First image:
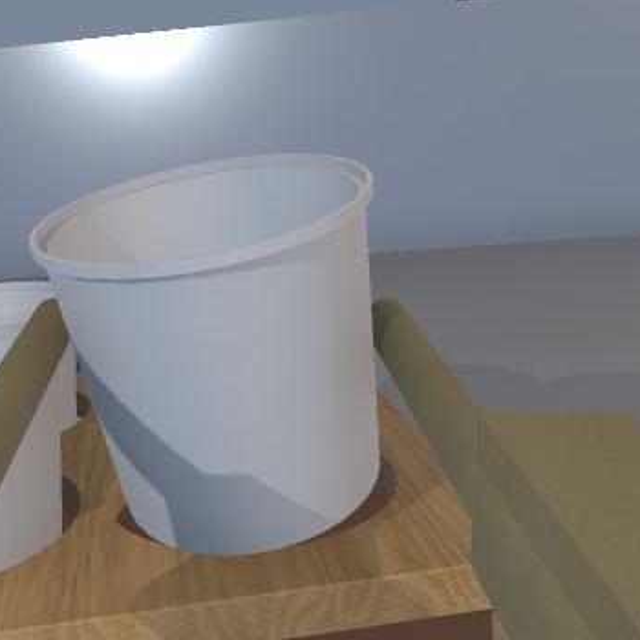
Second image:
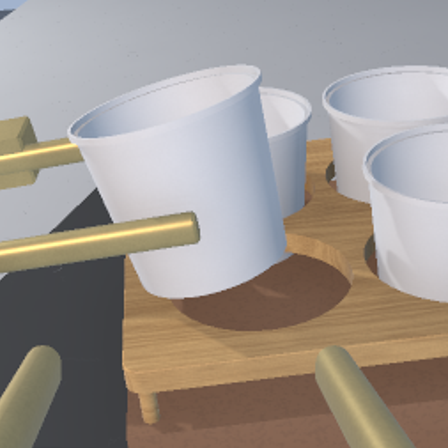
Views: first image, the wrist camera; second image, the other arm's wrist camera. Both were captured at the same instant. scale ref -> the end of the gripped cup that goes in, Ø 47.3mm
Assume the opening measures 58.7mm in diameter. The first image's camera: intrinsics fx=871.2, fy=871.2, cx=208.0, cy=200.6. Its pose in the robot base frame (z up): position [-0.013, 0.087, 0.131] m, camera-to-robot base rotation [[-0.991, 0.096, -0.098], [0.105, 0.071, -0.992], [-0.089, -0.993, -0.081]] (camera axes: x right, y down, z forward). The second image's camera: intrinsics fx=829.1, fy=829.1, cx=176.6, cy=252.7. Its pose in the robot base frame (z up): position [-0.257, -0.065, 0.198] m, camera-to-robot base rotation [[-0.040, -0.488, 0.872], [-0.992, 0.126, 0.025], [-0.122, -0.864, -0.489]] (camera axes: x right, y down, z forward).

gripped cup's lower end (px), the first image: [252, 469]
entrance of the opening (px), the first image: [250, 481]
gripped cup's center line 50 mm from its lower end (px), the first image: [202, 217]
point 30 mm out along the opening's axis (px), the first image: [238, 336]
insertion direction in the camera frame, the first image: [0.09, 0.99, 0.08]
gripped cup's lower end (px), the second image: [213, 259]
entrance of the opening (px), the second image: [258, 277]
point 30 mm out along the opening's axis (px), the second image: [251, 192]
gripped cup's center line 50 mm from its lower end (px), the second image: [165, 109]
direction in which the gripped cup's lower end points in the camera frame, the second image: [0.30, 0.88, 0.37]
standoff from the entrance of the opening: 7.8 mm
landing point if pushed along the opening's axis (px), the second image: [215, 280]
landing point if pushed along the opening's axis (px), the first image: [255, 510]

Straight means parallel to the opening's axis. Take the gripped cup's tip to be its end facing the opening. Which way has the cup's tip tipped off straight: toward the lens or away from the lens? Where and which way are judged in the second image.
Toward the lens, by 6°.

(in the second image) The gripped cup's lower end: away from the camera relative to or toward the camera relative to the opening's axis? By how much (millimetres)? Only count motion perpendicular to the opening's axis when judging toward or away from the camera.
away, 0.5 mm

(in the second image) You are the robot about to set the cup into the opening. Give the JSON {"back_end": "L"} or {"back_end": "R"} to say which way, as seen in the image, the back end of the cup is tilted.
{"back_end": "L"}

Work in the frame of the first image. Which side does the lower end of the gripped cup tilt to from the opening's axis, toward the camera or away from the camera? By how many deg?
away, 11°

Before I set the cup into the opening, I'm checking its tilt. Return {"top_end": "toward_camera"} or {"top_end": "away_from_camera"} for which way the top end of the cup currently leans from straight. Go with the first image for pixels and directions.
{"top_end": "toward_camera"}
